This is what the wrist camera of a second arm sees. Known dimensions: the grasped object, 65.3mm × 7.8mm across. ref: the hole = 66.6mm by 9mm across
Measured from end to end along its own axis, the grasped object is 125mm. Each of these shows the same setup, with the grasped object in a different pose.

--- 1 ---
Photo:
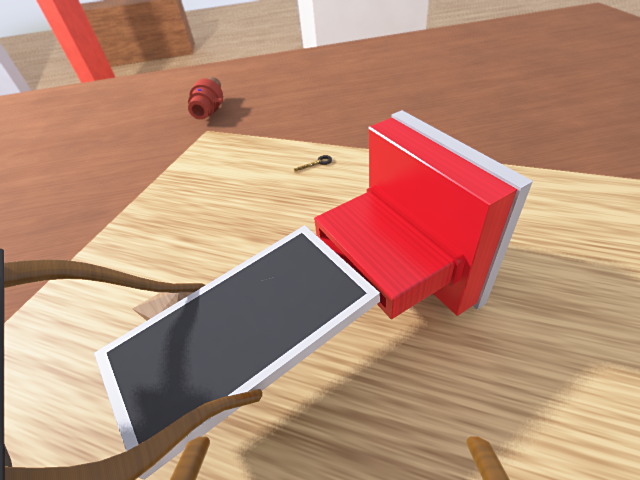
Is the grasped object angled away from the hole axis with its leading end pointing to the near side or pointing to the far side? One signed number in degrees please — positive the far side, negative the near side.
1
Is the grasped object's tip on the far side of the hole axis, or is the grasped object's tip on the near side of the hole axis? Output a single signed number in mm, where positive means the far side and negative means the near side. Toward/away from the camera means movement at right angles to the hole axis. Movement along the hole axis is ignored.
-8.3
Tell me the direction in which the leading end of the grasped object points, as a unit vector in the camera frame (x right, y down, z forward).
[0.79, -0.51, 0.34]
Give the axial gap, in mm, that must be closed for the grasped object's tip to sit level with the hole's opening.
6.9 mm

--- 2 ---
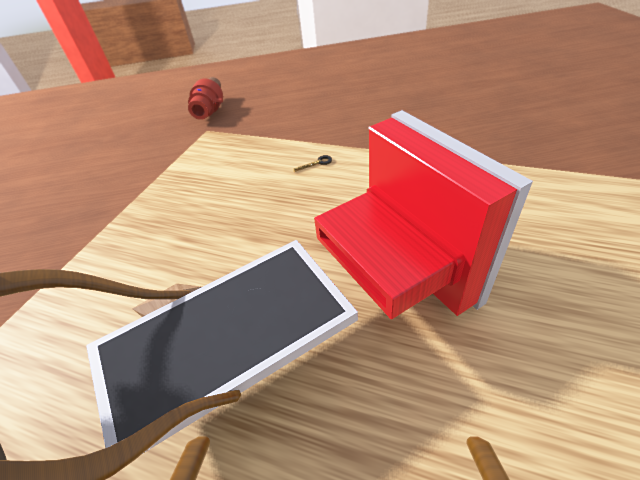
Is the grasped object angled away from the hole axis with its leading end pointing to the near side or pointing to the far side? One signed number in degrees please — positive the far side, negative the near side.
0
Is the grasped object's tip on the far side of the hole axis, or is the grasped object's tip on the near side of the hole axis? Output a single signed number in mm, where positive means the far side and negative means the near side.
4.8
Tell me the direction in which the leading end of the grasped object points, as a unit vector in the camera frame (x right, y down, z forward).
[0.84, -0.44, 0.32]
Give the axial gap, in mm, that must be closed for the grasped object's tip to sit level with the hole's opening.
14.9 mm

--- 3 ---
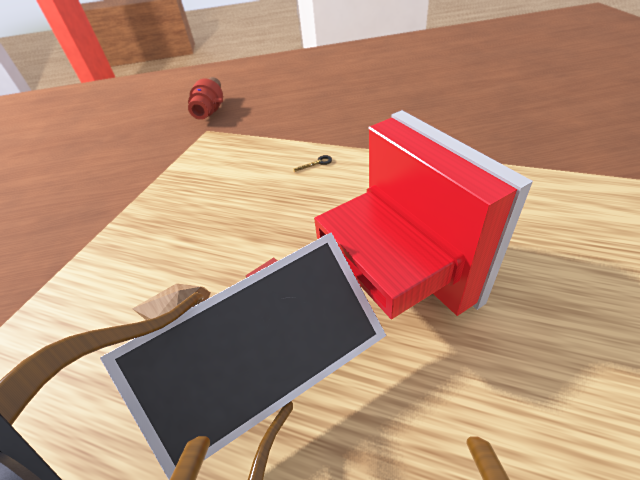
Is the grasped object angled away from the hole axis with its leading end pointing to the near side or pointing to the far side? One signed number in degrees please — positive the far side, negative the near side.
-1
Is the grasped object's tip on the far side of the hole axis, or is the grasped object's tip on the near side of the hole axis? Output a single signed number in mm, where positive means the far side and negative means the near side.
-2.7
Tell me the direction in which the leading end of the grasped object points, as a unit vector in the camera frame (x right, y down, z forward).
[0.83, -0.46, 0.32]
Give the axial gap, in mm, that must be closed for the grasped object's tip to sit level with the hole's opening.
2.9 mm
